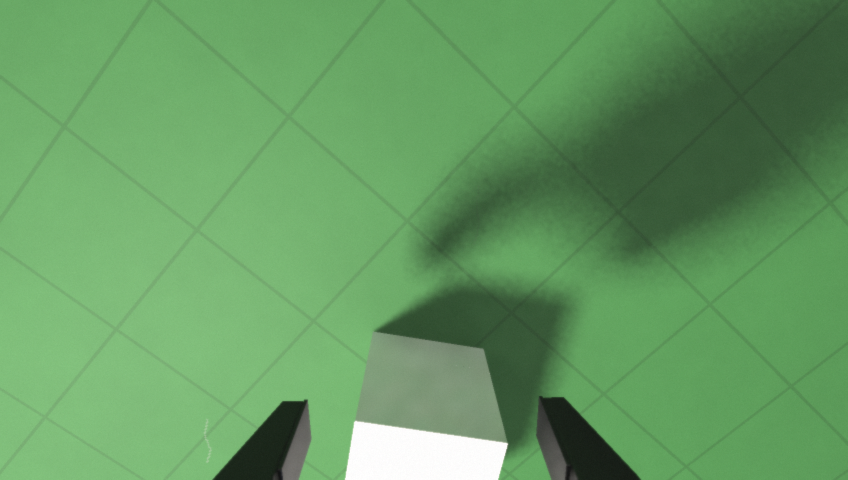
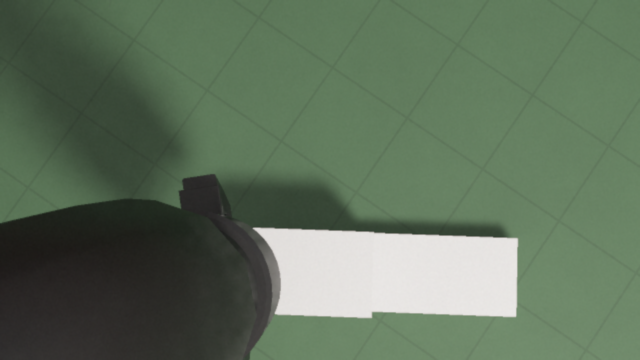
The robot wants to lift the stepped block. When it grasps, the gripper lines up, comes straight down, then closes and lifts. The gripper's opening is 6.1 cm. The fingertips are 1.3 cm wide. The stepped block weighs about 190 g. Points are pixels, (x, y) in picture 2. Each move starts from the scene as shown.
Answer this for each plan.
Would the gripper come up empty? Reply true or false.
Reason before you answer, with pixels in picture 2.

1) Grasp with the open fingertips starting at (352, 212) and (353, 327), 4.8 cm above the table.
Way in: clear.
The fingers overlap it by 0.6 cm from their tips.
Width at the pads: 4.4 cm
Once gripped, the pads press on it head-on.
Weight: about 190 g
Center of mass: (346, 271), 0.3 cm horizontally from the middle of where it's gripped
The pads can hold that.
Answer: false

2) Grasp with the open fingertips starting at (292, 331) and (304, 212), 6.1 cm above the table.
Way in: clear.
Between the pads: nothing. They close 0.7 cm short of it.
Answer: true

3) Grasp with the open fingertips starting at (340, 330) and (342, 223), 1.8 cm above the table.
Way in: clear.
The fingers overlap it by 3.6 cm from their tips.
Width at the pads: 4.4 cm
Once gripped, the pads press on it head-on.
Weight: about 190 g
Center of mass: (346, 271), 0.3 cm horizontally from the middle of where it's gripped
The pads can hold that.
Answer: false
